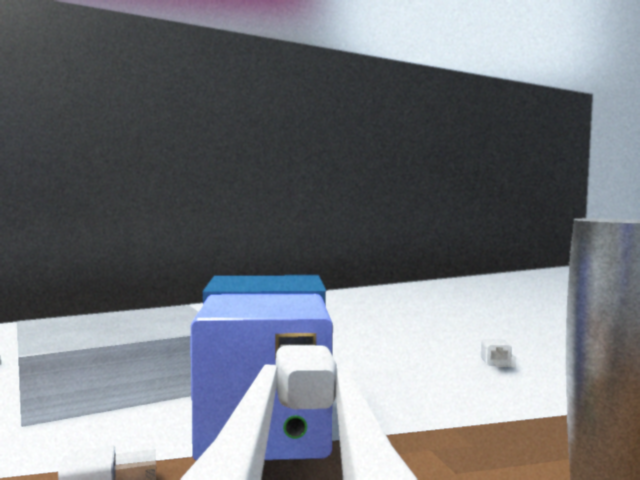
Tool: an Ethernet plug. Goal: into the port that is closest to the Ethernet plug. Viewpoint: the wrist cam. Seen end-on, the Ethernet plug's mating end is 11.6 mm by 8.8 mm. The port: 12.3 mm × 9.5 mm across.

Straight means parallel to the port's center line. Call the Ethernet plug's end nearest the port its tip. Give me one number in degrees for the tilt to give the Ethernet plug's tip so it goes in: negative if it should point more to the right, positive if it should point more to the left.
-4°
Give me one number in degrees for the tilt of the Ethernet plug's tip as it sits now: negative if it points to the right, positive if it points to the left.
+4°
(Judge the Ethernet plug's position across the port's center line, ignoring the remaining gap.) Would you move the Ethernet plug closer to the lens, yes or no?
Yes
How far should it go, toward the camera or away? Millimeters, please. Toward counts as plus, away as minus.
+1.0 mm
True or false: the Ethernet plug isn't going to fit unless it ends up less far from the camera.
True
